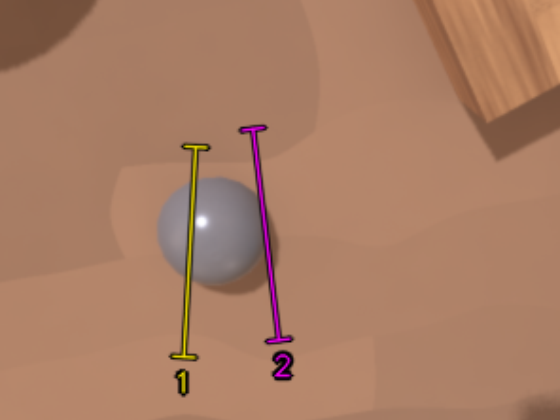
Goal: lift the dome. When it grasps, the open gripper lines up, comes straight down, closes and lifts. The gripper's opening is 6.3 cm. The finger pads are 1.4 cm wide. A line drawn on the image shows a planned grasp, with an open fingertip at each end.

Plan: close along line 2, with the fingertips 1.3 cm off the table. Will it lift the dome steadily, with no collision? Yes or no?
No
